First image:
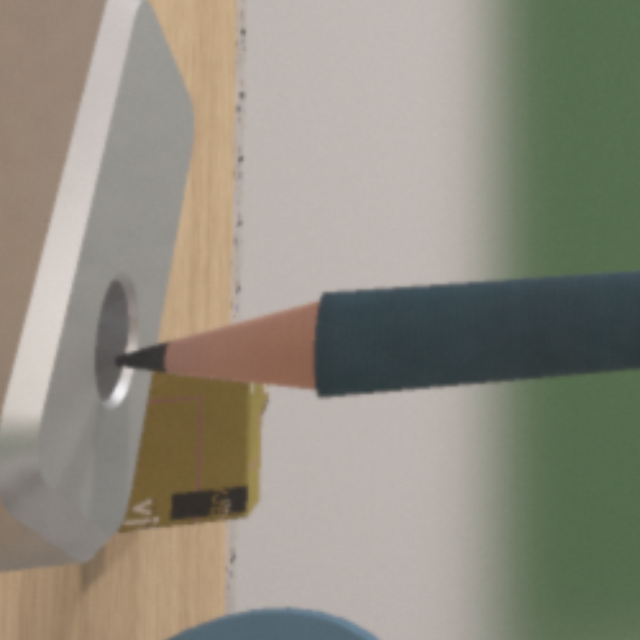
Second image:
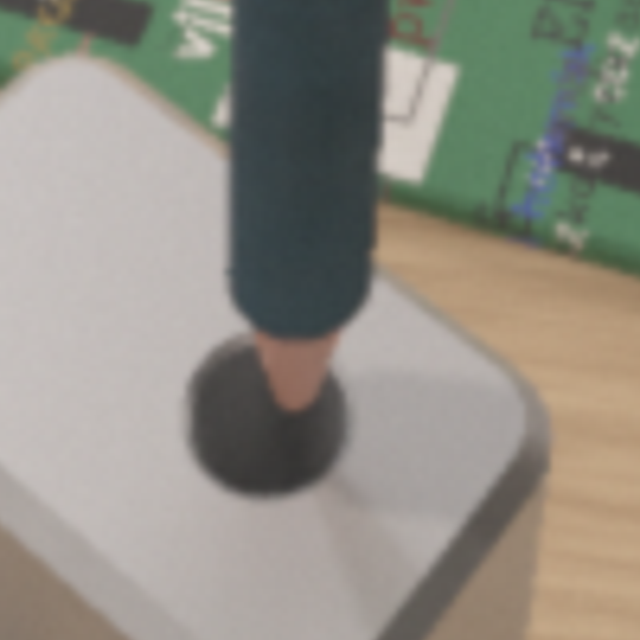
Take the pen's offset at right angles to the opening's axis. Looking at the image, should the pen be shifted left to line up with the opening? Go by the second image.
Yes
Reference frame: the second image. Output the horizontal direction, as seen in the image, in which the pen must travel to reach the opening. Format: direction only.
left
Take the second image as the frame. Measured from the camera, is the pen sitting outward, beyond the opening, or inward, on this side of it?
Inward
